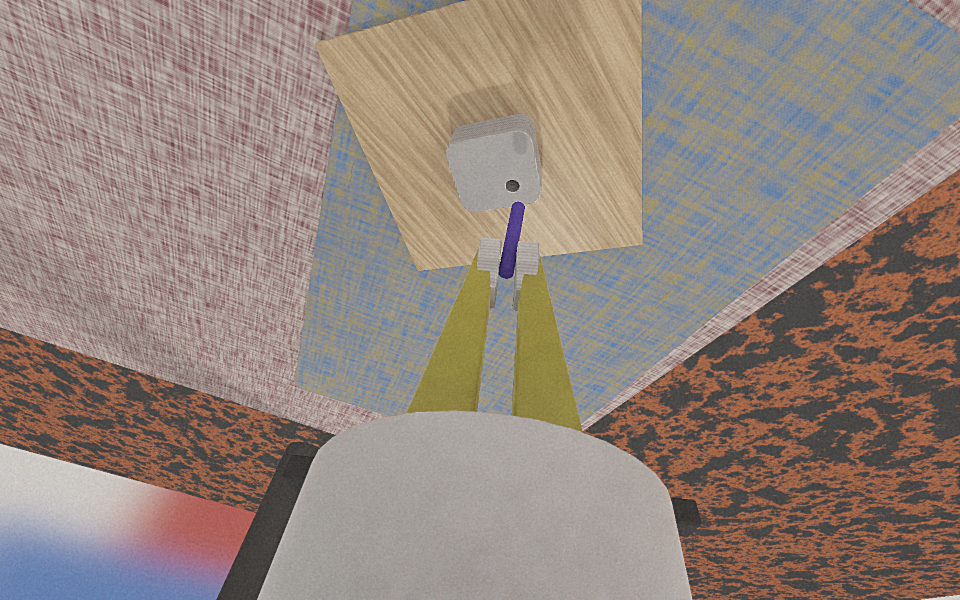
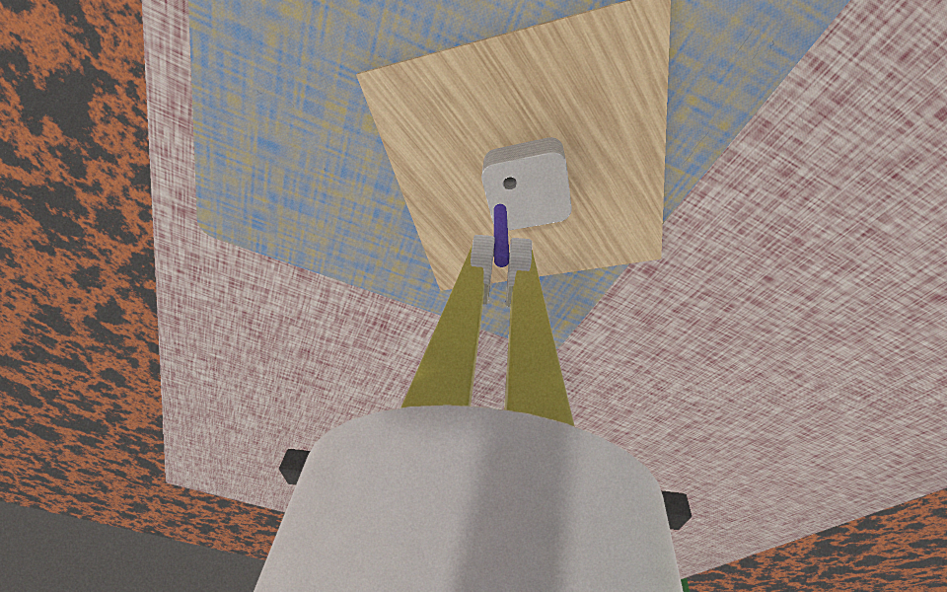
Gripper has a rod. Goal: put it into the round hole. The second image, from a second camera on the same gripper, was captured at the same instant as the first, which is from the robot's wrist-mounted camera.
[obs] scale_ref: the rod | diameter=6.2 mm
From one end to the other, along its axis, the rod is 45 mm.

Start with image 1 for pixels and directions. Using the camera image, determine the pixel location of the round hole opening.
[512, 186]
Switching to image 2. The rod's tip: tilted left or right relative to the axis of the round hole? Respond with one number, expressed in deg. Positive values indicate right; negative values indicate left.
-3
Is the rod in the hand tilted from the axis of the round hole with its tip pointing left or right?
left
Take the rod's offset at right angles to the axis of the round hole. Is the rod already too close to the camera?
No
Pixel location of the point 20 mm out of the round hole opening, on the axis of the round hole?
[509, 203]
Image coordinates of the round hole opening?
[510, 183]
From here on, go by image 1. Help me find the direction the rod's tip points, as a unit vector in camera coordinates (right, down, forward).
[0.17, -0.74, 0.65]
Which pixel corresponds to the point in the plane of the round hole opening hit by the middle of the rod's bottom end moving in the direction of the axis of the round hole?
[521, 182]
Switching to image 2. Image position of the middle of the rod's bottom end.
[500, 209]
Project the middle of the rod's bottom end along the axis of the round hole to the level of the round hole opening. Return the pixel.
[501, 187]
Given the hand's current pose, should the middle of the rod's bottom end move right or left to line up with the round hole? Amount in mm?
right, 4.3 mm
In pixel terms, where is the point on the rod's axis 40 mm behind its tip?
[501, 255]
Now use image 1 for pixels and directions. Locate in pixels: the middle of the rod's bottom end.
[518, 206]
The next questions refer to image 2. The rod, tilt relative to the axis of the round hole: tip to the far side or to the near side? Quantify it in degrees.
far side, 3 degrees
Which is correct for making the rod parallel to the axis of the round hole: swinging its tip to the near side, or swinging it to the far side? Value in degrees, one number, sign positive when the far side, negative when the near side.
-3
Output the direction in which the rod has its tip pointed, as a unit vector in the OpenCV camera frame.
[0.03, -0.62, 0.79]
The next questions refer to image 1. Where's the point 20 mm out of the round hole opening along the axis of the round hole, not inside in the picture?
[509, 208]
